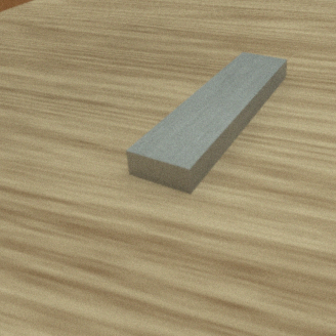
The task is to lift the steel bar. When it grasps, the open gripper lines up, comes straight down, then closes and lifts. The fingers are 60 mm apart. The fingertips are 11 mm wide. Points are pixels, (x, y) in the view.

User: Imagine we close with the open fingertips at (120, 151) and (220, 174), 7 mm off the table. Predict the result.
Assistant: It swings in the fingers, since they grip too far from its center of mass.
